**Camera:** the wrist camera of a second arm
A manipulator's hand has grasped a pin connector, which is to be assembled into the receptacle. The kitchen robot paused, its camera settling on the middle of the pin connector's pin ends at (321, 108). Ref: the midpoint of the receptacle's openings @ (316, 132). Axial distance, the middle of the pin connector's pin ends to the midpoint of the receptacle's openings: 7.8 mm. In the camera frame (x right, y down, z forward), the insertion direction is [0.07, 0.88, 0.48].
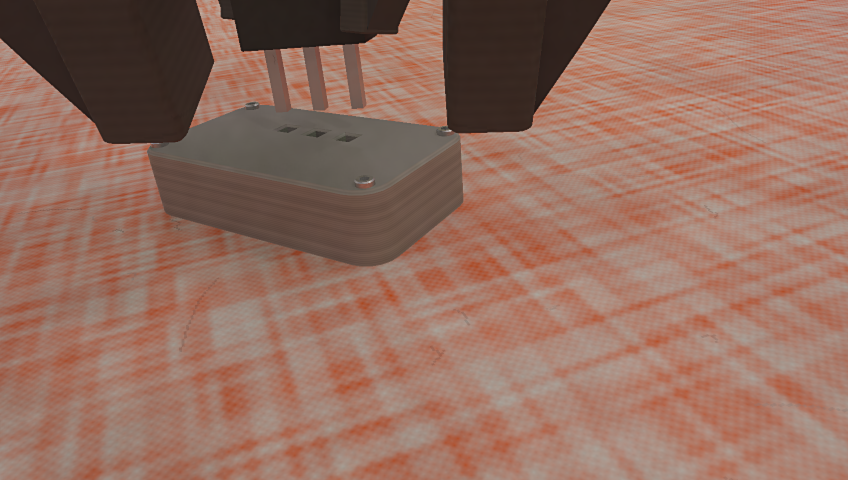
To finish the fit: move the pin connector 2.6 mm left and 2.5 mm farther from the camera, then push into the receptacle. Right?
No. Tilt the pin connector's top 3° closer to the camera, pivoting on its bottom. Turn it 21° clockwise, as seen from its top. Then make that move, and guide it straight in.

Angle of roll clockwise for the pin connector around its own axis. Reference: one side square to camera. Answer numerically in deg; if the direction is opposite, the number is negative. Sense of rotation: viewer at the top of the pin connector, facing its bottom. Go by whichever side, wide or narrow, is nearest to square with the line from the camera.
22
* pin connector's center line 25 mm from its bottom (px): (306, 22)
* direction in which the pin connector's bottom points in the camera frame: [0.10, 0.90, 0.43]
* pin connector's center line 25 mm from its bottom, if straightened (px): (307, 22)
